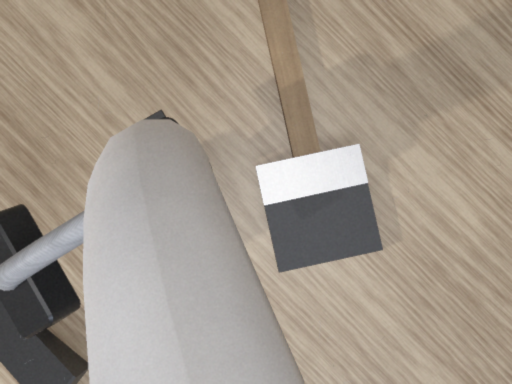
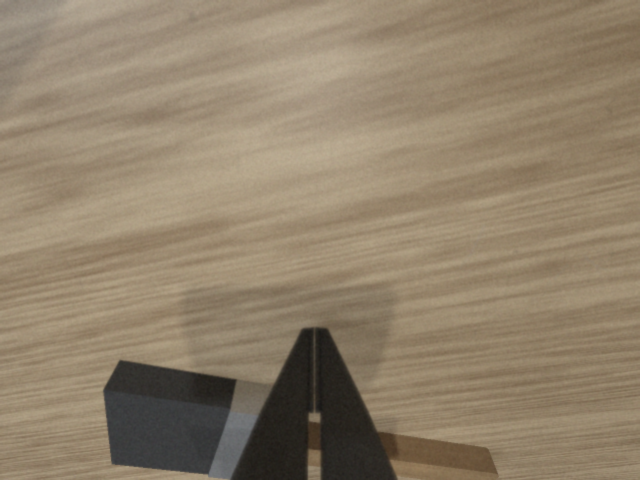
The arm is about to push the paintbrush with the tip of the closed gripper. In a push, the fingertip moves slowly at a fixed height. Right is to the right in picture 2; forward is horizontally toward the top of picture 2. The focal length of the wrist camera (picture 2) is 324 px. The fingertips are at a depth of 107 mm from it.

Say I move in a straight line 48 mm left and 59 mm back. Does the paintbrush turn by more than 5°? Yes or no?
Yes

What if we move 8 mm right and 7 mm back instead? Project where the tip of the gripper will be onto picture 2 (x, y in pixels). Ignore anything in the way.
(337, 345)
